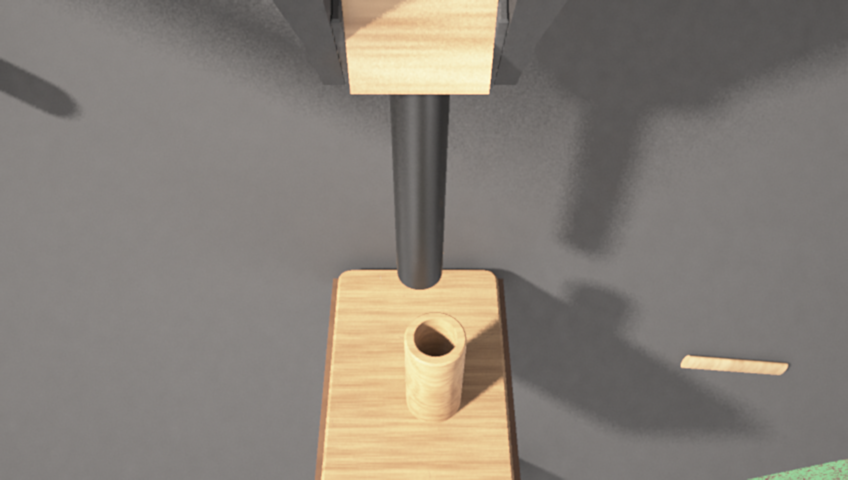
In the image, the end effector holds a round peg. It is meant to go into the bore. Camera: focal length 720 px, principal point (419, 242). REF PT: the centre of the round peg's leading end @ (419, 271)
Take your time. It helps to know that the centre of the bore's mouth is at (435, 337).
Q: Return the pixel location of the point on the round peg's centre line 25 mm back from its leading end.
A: (419, 195)
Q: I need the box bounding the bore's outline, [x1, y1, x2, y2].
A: [413, 318, 457, 357]
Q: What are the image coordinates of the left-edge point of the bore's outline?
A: (413, 337)
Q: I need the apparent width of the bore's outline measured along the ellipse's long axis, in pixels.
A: 44
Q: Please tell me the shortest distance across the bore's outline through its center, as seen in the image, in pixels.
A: 38
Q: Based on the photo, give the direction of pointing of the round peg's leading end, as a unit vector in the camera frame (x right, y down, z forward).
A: [0.00, 0.62, 0.79]
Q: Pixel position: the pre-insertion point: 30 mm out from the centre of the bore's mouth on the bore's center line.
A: (437, 261)
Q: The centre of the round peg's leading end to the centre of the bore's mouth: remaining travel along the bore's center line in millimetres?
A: 19 mm
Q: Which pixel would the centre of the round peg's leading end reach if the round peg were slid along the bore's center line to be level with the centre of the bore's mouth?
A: (419, 317)
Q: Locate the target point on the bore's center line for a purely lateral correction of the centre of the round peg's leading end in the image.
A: (436, 292)
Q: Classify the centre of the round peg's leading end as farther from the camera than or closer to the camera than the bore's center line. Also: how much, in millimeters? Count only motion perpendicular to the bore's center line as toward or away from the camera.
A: 6 mm farther
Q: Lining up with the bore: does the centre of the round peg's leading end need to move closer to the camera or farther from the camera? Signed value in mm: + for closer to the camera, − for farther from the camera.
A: 6
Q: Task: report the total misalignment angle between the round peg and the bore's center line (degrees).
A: 0
